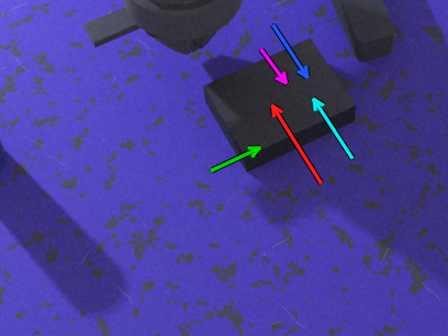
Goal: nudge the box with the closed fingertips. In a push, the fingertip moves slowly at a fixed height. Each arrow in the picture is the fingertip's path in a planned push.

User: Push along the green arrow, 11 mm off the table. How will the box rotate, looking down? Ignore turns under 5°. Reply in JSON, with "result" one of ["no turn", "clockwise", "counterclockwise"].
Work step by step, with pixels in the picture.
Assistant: The push goes from (212, 170) to (258, 148).
In the picture, it goes mostly right.
The center of mass is at (279, 103).
The push's line passes below the center of mass.
Pushing right, below the center of mass, turns it counterclockwise.
Answer: {"result": "counterclockwise"}
